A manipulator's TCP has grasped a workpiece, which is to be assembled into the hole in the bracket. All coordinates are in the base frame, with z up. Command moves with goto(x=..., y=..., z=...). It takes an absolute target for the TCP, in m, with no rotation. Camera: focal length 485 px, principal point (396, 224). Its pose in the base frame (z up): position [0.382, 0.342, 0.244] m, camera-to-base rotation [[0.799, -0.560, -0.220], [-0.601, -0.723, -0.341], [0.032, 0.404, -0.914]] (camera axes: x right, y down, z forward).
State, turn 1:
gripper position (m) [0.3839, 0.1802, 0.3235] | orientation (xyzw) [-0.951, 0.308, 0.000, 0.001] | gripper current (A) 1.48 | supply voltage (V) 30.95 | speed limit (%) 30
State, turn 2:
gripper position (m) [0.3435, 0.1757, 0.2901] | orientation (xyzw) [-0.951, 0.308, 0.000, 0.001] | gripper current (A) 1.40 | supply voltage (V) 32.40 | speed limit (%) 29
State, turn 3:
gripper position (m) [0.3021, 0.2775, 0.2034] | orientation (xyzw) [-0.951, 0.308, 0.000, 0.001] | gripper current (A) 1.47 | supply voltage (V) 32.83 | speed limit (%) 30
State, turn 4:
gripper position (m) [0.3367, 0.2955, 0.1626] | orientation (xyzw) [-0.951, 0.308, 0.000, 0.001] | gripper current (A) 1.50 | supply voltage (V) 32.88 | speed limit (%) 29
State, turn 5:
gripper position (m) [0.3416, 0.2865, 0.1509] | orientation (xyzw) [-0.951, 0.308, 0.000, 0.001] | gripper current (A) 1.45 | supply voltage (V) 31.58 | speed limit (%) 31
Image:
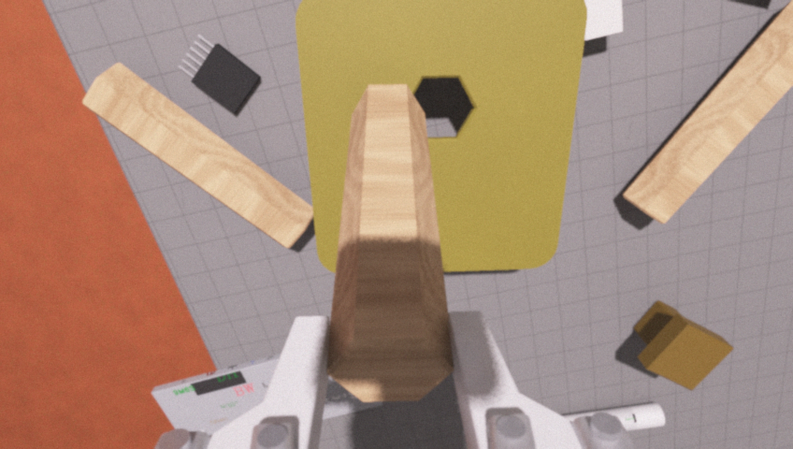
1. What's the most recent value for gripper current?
1.45 A
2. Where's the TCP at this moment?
[0.3416, 0.2865, 0.1509]
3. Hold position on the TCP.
goto(x=0.3416, y=0.2865, z=0.1509)
